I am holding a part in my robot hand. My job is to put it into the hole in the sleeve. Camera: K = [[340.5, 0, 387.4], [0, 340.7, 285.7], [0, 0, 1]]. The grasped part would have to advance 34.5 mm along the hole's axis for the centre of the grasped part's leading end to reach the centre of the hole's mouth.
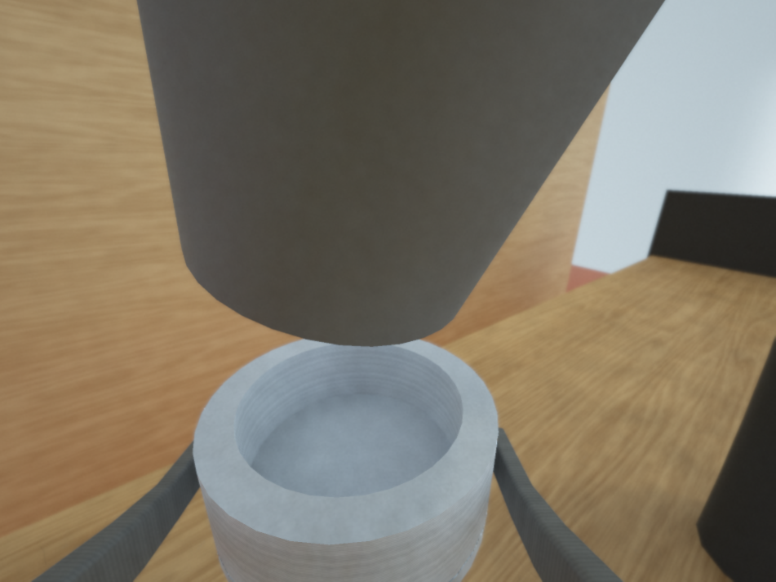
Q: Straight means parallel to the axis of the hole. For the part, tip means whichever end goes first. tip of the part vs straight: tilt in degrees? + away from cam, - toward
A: +15°
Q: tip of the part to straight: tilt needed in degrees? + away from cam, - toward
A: -15°
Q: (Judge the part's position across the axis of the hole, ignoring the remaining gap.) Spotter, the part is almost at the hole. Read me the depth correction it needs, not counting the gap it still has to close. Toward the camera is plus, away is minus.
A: -5 mm
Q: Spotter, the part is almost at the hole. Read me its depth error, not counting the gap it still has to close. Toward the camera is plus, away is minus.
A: +5 mm
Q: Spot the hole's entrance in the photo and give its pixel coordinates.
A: (351, 396)
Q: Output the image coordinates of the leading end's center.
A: (336, 250)
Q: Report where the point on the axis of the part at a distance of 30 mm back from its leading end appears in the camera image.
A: (384, 46)
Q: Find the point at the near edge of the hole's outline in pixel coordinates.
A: (358, 495)
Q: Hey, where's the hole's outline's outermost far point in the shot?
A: (348, 342)
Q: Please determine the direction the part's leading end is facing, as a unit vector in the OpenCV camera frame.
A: [-0.28, 0.81, 0.52]
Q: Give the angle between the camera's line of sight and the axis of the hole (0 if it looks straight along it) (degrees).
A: 52°
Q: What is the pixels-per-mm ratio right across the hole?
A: 4.5
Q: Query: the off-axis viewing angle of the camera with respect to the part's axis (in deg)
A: 62°
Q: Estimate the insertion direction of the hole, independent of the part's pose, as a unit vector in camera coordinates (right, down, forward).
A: [0.00, 0.94, 0.34]
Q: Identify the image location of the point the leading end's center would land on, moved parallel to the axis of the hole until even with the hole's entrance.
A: (345, 412)
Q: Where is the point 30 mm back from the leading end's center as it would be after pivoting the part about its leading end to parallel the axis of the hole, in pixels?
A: (326, 44)
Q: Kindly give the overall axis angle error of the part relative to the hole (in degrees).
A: 21°
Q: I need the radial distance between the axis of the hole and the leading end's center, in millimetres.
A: 5 mm
